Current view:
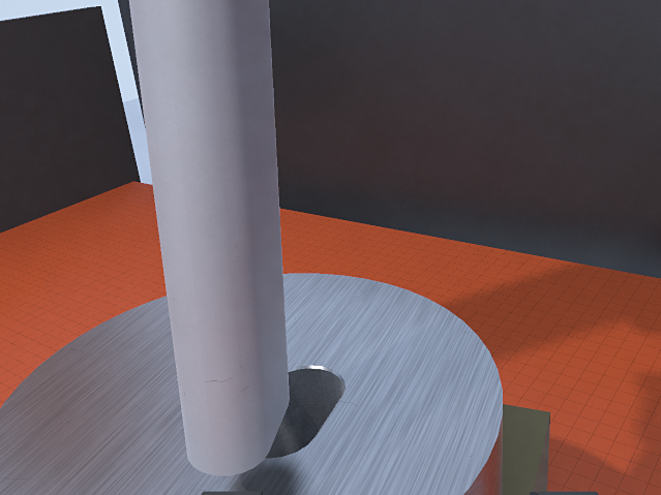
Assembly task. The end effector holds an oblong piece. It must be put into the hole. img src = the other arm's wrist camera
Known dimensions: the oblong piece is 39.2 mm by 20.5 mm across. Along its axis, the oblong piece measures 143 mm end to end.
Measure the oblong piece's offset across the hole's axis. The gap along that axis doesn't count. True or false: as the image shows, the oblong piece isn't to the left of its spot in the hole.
False
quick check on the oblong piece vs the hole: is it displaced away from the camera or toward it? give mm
toward the camera, 21.8 mm
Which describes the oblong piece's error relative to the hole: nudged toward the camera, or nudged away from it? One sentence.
It's nudged toward the camera.
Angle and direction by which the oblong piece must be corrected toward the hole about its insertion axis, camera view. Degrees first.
13° clockwise
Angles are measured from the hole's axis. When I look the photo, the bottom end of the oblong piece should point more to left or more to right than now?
right
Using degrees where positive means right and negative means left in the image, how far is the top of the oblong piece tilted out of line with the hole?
5°
